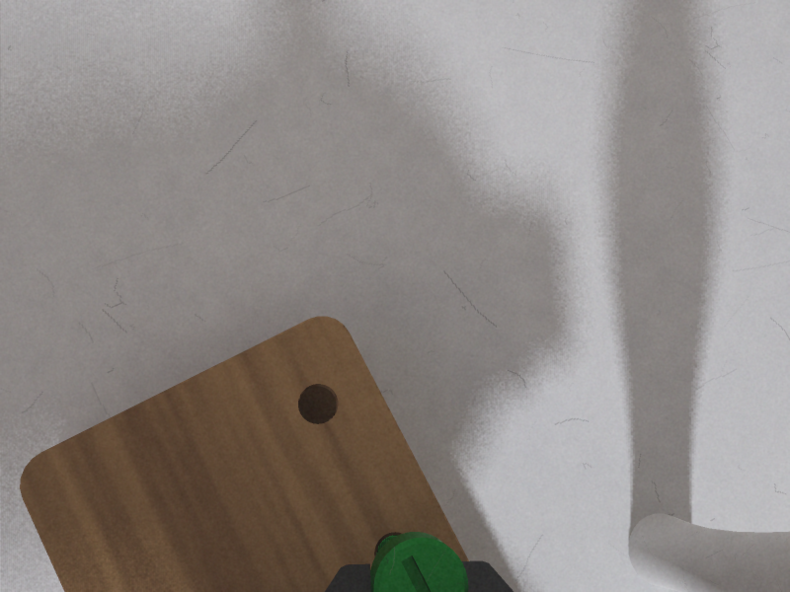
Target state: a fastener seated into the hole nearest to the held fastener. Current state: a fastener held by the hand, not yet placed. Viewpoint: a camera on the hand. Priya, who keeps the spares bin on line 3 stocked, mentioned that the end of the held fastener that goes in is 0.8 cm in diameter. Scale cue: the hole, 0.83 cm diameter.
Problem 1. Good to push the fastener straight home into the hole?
Yes. It's lined up and straight, so push it straight in.
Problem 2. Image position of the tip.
(395, 554)
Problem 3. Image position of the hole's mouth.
(394, 553)
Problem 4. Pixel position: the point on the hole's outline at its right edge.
(414, 552)
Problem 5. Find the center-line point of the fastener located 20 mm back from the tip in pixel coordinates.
(410, 574)
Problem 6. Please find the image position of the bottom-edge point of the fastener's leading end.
(395, 574)
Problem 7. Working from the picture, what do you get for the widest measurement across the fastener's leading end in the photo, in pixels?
40 px
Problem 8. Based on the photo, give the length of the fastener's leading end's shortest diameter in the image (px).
37 px
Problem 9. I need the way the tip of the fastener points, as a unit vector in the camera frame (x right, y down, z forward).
[-0.13, 0.19, 0.97]
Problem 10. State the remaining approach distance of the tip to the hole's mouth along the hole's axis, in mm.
Can't tell exactly when looking along the axis: roughly 0 to 11 mm. A side view would settle it.
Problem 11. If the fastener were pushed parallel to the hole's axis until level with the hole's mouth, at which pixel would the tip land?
(394, 553)
